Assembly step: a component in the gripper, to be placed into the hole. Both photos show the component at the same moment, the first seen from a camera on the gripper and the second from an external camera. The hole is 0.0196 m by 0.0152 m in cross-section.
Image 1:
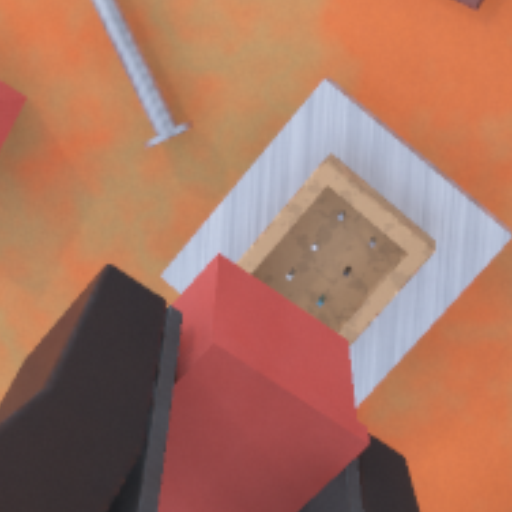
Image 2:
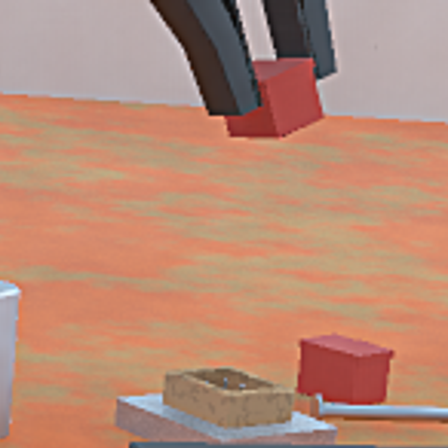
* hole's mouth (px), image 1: [324, 268]
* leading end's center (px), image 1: [219, 363]
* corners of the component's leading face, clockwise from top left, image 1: [218, 250], [348, 338], [220, 466], [95, 388]
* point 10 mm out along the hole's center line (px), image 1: [316, 284]
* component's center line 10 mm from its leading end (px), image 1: [214, 438]
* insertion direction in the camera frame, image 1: [0.20, -0.10, 0.98]
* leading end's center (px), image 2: [277, 128]
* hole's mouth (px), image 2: [230, 379]
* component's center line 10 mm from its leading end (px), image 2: [266, 87]
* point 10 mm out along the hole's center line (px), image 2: [234, 339]
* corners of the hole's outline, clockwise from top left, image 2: [180, 372], [228, 368], [279, 387], [231, 391]
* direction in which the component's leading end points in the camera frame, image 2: [0.26, 0.87, 0.42]
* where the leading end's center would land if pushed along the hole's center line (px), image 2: [250, 380]
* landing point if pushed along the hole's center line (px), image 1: [305, 237]

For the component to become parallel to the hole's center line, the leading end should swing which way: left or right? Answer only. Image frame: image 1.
right

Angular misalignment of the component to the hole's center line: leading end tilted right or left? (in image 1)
left

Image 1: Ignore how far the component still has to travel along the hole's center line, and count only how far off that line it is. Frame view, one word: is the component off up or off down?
up

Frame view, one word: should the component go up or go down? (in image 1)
down

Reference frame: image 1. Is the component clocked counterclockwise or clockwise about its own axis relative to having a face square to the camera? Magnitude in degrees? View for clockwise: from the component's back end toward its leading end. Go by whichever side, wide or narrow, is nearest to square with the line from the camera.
34 degrees clockwise

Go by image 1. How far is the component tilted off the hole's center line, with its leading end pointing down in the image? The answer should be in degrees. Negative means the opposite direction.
-19

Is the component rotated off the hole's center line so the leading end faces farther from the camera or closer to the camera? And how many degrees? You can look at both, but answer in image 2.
6 degrees farther

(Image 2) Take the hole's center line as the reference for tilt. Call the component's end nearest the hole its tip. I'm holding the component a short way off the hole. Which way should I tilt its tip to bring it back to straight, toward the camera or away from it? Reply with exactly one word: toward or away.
toward
